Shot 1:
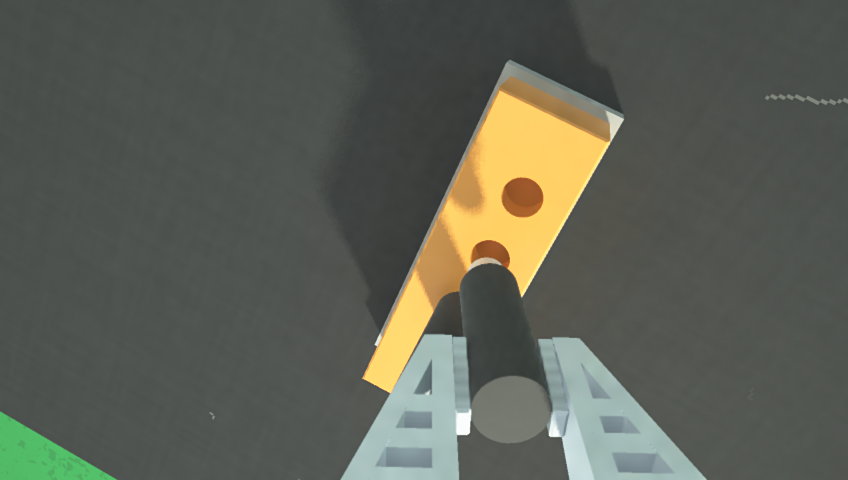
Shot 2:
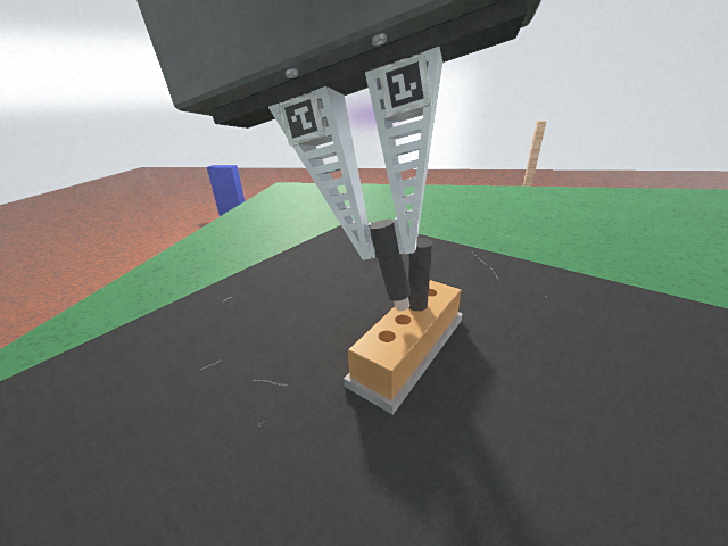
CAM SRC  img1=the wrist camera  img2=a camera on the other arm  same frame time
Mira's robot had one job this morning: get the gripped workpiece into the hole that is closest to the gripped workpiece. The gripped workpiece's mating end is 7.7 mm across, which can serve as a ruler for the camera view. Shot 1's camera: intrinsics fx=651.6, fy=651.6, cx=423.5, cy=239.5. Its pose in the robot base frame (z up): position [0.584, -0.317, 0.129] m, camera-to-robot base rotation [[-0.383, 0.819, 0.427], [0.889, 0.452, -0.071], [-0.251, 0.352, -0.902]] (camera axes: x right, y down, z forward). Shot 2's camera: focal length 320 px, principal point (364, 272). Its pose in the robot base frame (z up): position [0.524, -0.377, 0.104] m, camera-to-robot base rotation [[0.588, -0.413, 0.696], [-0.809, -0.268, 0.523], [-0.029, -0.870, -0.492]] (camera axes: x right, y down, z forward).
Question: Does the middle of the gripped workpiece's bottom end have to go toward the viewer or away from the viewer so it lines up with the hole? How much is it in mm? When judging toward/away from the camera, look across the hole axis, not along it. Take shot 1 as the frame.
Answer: away, 0.2 mm
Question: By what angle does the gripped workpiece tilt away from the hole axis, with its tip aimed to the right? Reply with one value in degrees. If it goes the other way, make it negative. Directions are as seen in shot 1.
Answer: -14
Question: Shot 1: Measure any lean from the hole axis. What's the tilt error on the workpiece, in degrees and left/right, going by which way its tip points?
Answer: 14° left
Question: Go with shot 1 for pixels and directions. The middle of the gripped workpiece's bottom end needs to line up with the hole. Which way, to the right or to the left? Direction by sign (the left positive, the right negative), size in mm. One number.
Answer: 0.4
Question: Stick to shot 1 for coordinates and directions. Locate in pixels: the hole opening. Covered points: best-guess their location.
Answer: (489, 258)
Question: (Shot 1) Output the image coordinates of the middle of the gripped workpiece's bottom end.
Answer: (485, 273)
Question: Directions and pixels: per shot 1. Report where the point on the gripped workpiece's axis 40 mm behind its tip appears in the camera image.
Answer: (507, 387)
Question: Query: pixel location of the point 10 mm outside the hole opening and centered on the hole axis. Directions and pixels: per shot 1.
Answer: (482, 277)
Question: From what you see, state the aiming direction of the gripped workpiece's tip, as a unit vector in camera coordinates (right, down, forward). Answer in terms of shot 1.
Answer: [0.01, -0.38, 0.93]
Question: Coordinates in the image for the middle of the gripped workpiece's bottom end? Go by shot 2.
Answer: (402, 306)
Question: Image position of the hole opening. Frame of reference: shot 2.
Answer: (403, 319)
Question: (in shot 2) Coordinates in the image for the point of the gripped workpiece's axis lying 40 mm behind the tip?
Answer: (384, 235)
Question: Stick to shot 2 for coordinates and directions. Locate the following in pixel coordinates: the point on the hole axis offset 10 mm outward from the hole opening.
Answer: (403, 304)
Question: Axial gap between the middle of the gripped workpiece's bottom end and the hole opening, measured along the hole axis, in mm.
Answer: 8.1 mm
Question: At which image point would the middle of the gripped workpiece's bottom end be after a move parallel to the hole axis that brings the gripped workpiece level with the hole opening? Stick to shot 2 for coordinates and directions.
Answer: (402, 319)
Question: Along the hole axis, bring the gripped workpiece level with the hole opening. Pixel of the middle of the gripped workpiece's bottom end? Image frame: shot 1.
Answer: (491, 258)
